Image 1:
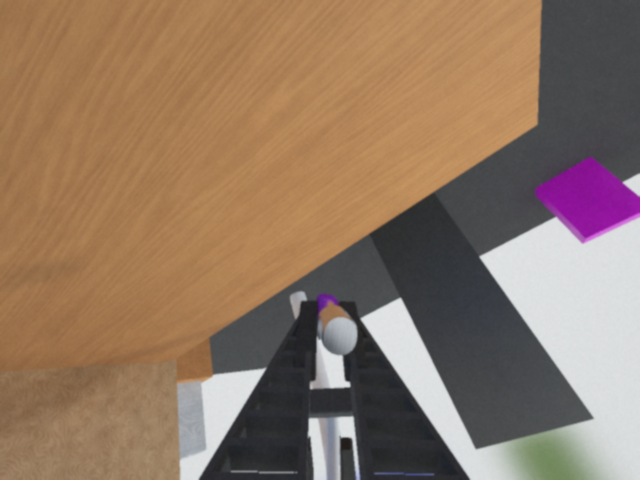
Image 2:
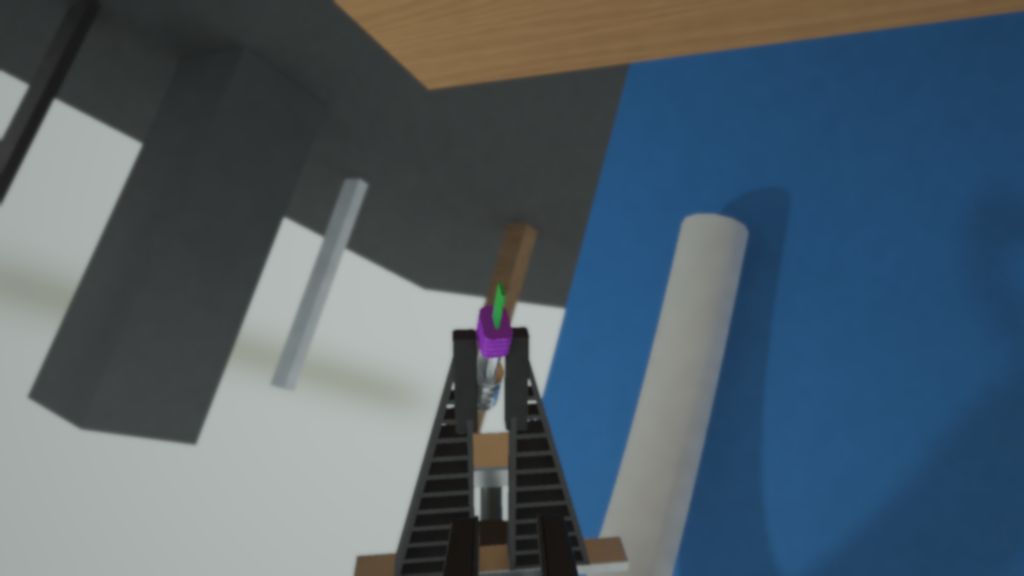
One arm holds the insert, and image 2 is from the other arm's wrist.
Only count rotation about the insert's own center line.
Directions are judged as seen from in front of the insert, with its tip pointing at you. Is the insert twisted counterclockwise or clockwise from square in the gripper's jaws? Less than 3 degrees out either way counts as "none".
counterclockwise
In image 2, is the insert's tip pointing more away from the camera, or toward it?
toward
